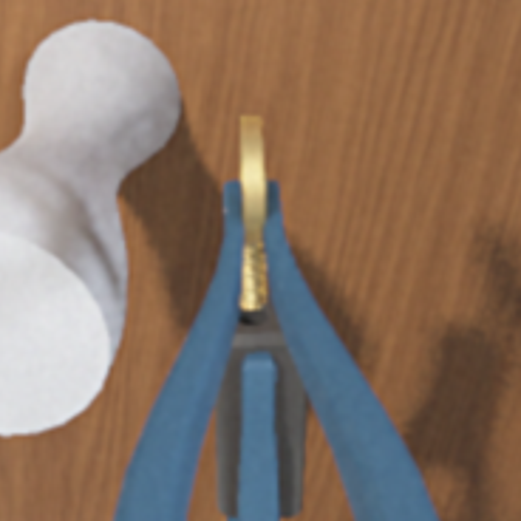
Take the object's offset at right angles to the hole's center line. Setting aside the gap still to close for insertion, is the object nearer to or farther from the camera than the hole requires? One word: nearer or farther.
nearer
